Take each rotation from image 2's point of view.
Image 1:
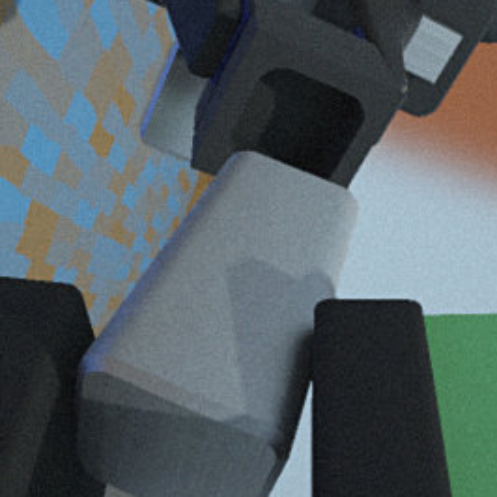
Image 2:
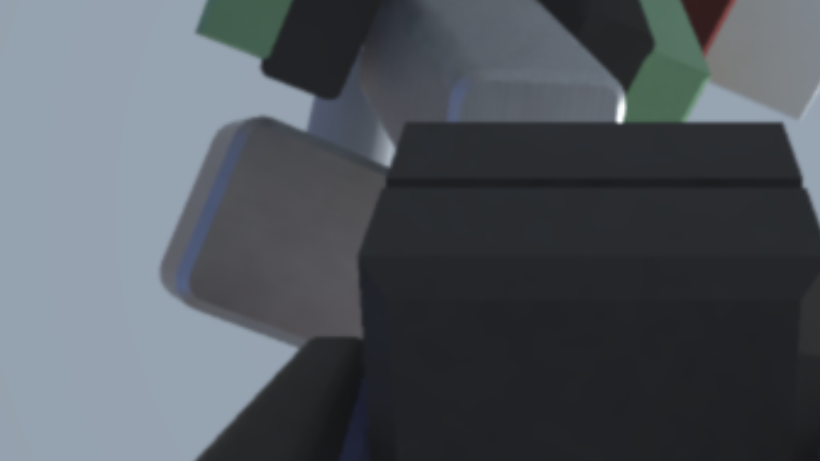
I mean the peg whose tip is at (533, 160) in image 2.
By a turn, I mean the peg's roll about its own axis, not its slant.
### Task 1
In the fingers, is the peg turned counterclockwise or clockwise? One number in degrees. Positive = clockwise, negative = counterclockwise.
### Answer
-17
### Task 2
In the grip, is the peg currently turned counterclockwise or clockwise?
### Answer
counterclockwise
